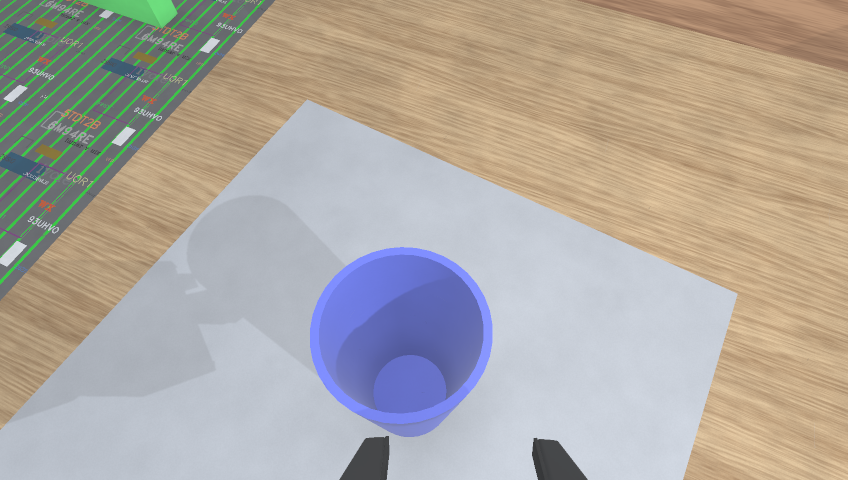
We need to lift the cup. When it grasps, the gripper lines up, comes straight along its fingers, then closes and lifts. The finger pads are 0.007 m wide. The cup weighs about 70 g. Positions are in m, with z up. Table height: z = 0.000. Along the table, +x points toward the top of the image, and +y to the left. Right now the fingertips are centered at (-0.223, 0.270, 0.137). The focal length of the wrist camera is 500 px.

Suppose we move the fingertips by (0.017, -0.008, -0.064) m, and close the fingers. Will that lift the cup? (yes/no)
no
